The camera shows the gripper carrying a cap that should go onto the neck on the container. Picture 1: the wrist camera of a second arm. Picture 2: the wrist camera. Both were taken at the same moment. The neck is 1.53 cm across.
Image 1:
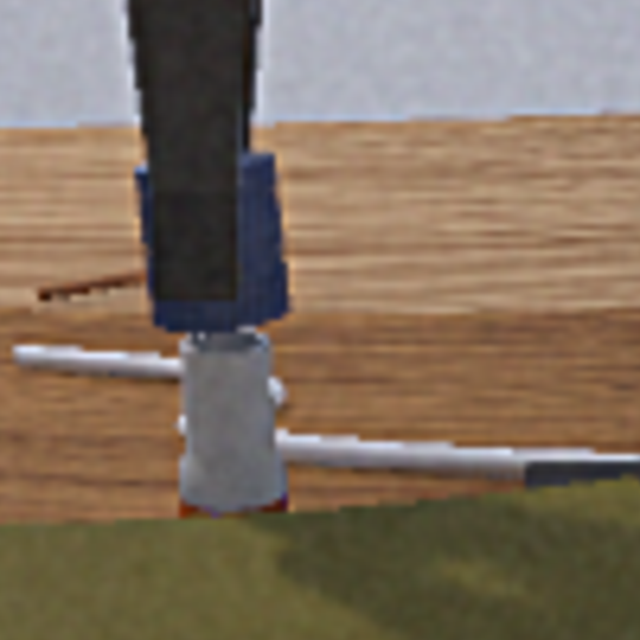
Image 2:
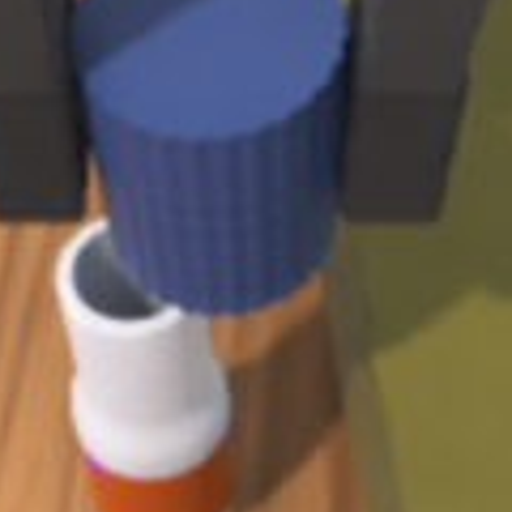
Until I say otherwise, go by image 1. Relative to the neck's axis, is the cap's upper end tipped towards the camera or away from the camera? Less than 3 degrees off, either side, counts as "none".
none

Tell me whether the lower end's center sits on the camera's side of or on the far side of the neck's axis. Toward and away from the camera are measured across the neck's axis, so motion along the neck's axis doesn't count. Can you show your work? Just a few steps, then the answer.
Image 1: lower end at (221, 315), neck at (225, 341)
Image 2: lower end at (222, 218), neck at (131, 270)
Let g be the gap along the axis, d the offset away from image 1's camera, and s the offset to the right in image 1
s ≈ -0.4 mm
In image 1 it looks 4.2 mm out along the axis: 0.96 g + 0.29 d = 4.2
In image 2 it looks 9.5 mm across the axis (right is positive): -1.0 d + 0.04 s = 9.5
Solving: g = 7.2 mm, d = -9.5 mm
=> camera's side

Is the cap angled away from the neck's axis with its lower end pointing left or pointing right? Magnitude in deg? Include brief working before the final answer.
Lower end at (221, 315)
10 mm back along its center line: (214, 255)
If it were straight, that would be at (218, 255)
The difference has a component of 3.7 px left
At about 6.33 px/mm, that's 3.7 / 6.33 = 0.6 mm
Its upper end leans asin(0.6 / 10) = 3° that way, so its lower end points right
=> right, 3 degrees
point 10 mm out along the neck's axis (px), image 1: (222, 283)
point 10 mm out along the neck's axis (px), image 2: (122, 205)
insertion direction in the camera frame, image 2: [0.03, 0.40, 0.91]
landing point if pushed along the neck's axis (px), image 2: (224, 265)
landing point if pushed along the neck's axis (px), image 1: (223, 358)
